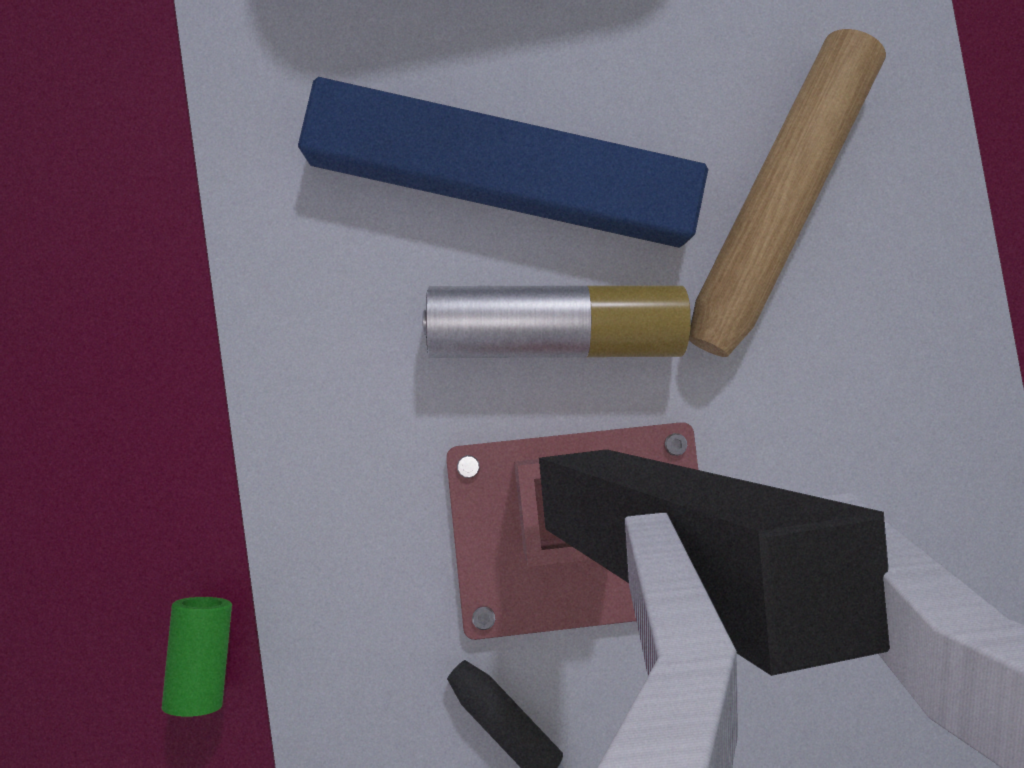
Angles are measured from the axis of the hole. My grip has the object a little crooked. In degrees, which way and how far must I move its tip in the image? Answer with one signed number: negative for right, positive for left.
-12°

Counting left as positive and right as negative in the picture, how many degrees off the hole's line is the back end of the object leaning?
-12°

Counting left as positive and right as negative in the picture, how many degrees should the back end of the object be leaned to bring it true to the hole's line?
12°

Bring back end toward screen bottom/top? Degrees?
Toward screen top, 3°

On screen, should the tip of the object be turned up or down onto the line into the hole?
down

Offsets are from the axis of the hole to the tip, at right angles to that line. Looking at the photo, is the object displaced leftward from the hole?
Yes

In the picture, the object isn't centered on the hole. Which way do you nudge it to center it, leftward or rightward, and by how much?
Rightward, 0.8 mm

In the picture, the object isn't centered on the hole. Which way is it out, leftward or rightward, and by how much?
Leftward, 0.8 mm

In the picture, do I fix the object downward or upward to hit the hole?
Fix it downward in the picture.

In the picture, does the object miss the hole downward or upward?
It misses upward in the picture.

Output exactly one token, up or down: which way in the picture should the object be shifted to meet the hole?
down
